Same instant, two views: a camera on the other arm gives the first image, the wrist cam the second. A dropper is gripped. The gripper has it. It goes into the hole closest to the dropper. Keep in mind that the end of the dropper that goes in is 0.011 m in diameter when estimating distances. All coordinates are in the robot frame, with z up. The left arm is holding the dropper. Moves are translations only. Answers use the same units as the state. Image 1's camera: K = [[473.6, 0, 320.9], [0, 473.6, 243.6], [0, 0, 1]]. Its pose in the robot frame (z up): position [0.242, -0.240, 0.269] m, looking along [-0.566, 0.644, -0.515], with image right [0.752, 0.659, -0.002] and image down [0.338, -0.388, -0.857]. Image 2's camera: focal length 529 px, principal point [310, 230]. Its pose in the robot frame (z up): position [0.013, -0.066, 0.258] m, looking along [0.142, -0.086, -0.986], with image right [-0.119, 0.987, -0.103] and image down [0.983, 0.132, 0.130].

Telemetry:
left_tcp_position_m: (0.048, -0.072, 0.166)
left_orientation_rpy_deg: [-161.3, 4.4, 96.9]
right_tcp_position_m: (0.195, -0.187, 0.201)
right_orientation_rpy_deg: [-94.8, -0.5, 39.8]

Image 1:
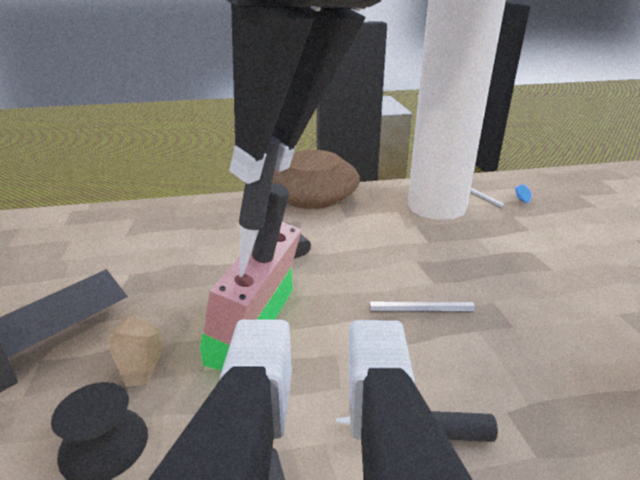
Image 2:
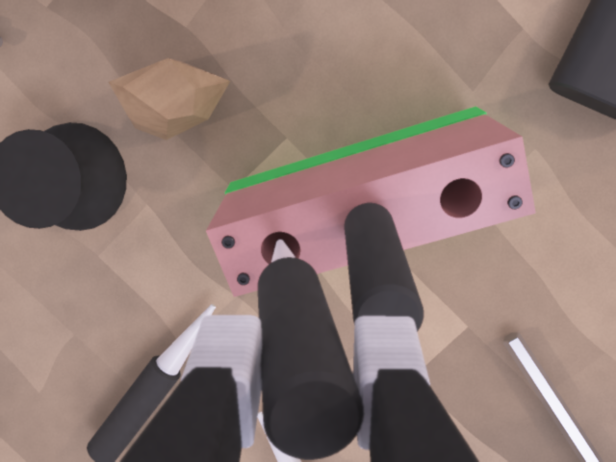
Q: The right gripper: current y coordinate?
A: -0.187 m

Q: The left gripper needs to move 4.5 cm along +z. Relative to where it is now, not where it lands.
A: (0.000, 0.000, 0.045)

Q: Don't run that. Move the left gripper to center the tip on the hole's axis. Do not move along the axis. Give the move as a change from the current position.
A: (0.003, 0.000, -0.001)
